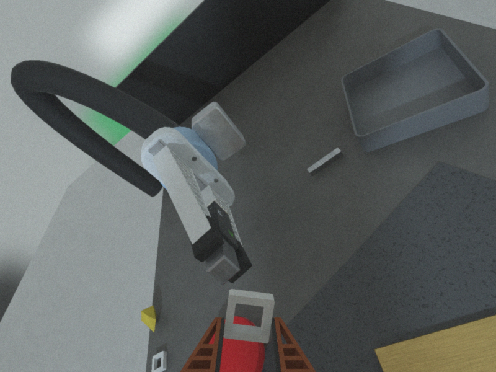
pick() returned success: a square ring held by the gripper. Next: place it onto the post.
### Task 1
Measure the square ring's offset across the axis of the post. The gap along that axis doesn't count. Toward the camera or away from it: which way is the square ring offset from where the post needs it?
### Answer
Away
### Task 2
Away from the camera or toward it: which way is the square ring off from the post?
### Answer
away
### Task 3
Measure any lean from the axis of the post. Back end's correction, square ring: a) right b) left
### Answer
a
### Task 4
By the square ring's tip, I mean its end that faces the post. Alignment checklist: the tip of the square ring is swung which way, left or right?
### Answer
right
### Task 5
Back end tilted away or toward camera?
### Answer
toward
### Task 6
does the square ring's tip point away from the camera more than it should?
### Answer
yes
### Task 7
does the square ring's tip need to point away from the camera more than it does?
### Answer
no
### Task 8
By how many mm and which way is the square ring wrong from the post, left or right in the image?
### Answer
8 mm right
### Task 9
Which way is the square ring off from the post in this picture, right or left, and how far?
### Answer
Right, 8 mm
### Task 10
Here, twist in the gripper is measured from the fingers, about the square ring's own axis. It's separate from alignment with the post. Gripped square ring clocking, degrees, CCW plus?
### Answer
-8°
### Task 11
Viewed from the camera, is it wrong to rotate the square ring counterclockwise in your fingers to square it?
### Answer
No
